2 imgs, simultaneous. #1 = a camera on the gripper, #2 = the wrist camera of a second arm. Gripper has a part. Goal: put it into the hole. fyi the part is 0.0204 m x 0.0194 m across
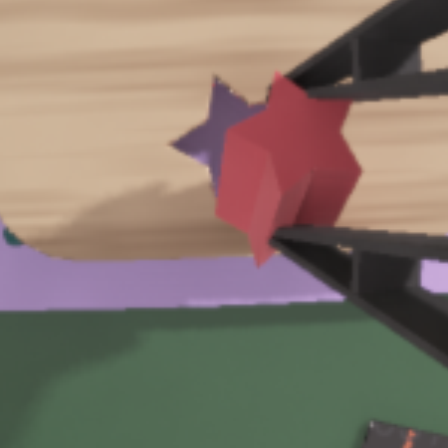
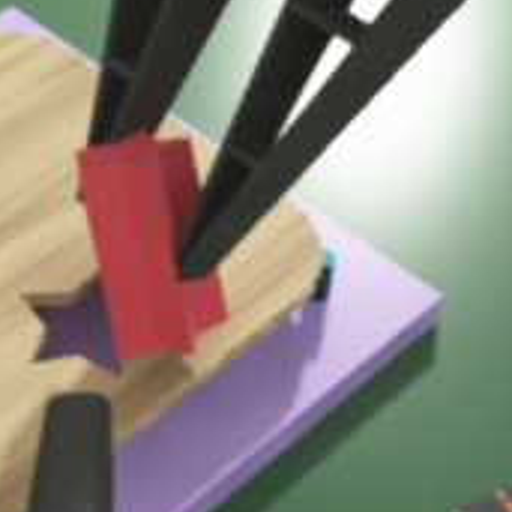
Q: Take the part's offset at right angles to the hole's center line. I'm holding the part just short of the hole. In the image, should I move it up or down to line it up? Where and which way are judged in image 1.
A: up
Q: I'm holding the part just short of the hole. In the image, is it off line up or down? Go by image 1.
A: down
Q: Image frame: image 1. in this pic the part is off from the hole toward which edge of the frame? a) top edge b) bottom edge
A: b
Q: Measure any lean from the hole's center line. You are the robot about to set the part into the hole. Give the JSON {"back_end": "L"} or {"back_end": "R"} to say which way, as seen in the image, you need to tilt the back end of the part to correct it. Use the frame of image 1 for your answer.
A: {"back_end": "L"}
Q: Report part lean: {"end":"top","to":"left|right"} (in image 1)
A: {"end":"top","to":"right"}
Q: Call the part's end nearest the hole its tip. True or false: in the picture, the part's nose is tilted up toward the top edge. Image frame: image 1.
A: False
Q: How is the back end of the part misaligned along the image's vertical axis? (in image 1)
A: Tilted up
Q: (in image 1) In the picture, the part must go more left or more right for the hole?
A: More left
